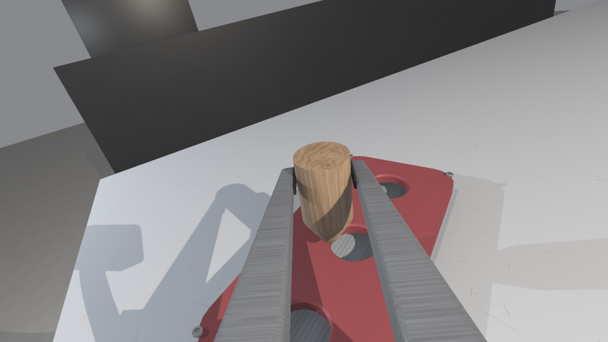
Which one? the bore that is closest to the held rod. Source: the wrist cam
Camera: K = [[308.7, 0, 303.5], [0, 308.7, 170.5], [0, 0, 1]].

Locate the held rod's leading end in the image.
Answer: (330, 236)
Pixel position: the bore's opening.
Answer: (353, 241)
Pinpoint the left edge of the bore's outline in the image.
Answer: (329, 242)
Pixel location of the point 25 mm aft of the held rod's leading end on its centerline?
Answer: (326, 205)
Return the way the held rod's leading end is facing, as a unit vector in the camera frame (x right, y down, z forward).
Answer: [0.12, 0.84, 0.53]
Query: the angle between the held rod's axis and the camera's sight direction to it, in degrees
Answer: 45.3
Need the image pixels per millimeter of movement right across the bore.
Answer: 1.5
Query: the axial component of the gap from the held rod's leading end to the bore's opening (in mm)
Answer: 13
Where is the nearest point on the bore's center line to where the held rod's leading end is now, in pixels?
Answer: (352, 226)
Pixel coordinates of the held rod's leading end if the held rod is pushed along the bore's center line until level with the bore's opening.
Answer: (331, 251)
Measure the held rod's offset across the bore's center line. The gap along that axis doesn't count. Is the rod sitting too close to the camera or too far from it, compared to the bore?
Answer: Too close
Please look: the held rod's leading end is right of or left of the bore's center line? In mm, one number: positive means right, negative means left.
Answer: -15
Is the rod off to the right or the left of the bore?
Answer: It's off to the left.
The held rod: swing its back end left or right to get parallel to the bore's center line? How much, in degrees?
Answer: 0.0 degrees
